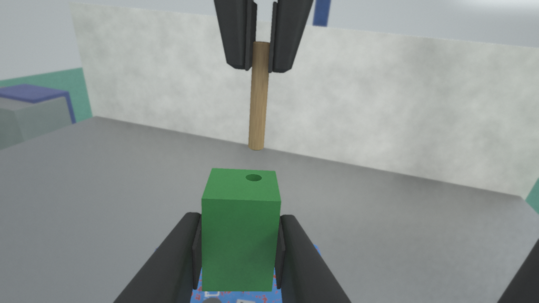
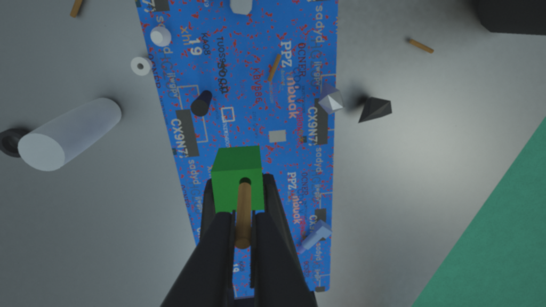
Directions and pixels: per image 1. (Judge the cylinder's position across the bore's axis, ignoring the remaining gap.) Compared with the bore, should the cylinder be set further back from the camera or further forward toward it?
Further forward
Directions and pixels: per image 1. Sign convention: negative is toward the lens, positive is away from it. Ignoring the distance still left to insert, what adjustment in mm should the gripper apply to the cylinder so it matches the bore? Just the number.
-2.6
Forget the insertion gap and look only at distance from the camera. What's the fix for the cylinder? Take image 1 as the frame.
Move it toward the camera.
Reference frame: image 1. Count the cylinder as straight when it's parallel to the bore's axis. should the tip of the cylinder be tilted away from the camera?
no
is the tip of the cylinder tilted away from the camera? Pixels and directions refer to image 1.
yes
